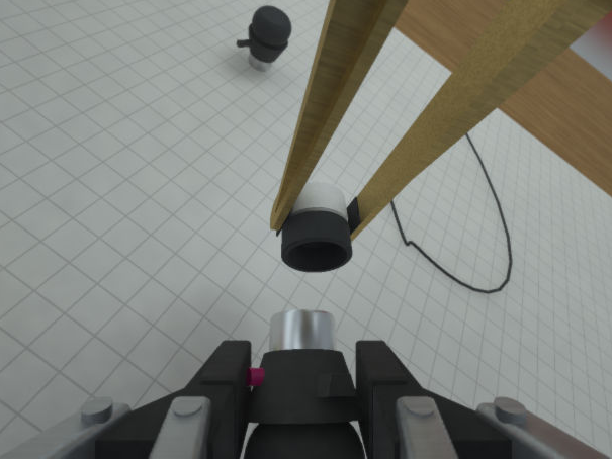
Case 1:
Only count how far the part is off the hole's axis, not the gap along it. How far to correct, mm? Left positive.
-5.1 mm

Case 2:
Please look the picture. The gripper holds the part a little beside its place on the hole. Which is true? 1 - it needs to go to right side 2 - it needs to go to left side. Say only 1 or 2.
1

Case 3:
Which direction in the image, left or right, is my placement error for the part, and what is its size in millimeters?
Left, 5.1 mm

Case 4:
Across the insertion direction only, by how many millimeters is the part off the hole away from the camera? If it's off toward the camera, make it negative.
-4.2 mm

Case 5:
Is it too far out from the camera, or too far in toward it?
Too far in toward the camera, 4.2 mm.

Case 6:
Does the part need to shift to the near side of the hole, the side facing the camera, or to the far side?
far

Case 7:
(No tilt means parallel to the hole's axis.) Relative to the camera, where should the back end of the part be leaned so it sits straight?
Toward the camera

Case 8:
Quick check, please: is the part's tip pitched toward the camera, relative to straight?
Yes

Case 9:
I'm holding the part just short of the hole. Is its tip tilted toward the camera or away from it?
Toward the camera.
